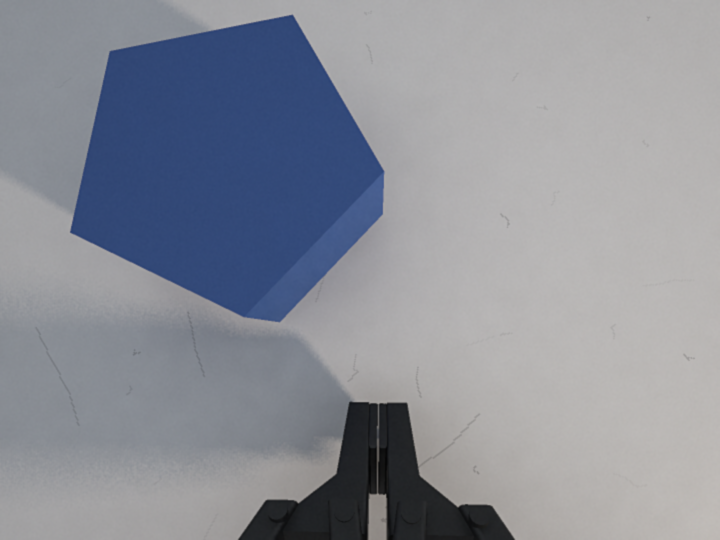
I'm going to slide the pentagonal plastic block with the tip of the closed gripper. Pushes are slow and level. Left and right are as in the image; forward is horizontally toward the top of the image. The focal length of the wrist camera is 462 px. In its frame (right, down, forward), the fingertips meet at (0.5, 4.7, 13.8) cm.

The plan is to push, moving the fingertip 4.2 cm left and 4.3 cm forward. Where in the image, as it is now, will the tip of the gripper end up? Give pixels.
(244, 285)

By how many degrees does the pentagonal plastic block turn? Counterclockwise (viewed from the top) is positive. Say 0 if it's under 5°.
-19
